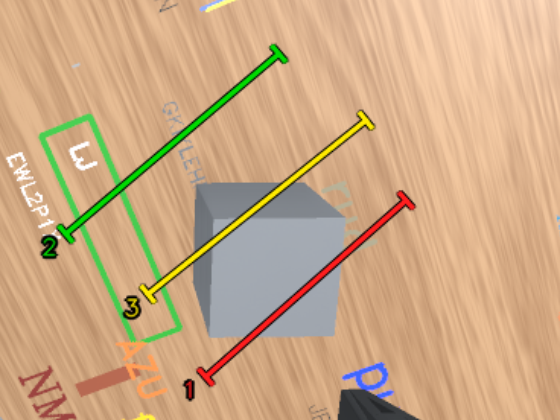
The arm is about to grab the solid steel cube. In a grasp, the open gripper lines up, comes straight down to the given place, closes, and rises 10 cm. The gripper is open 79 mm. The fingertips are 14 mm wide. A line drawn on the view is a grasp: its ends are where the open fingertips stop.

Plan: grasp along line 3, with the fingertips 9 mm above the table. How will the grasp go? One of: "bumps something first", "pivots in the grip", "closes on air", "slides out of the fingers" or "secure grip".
secure grip
